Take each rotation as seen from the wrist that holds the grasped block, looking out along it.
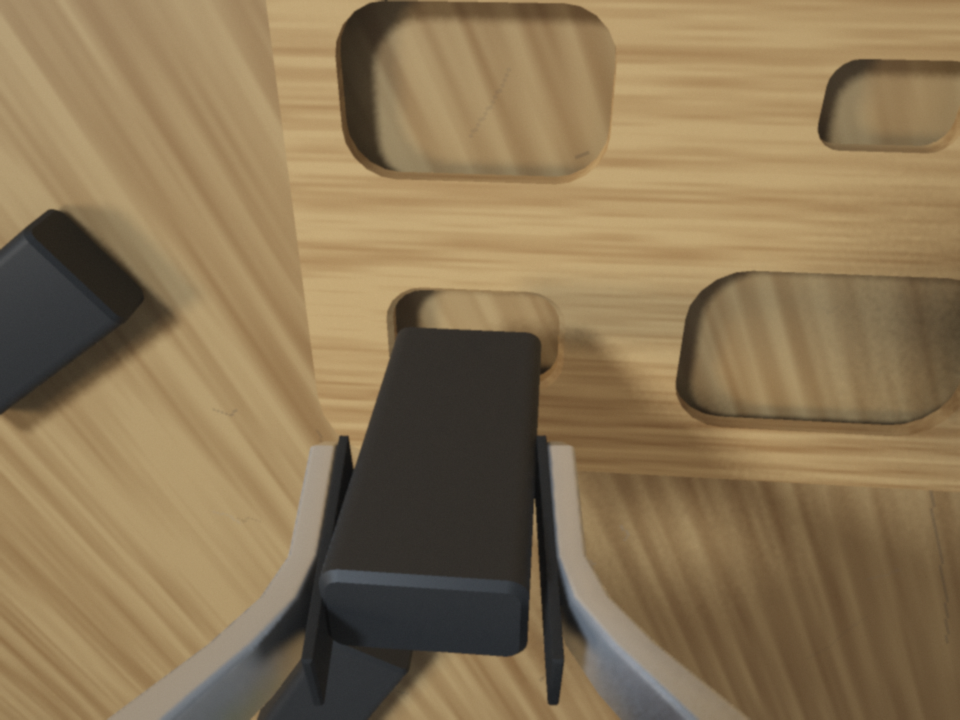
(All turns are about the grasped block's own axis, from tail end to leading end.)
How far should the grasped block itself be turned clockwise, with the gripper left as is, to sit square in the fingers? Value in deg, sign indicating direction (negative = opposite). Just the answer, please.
0.0
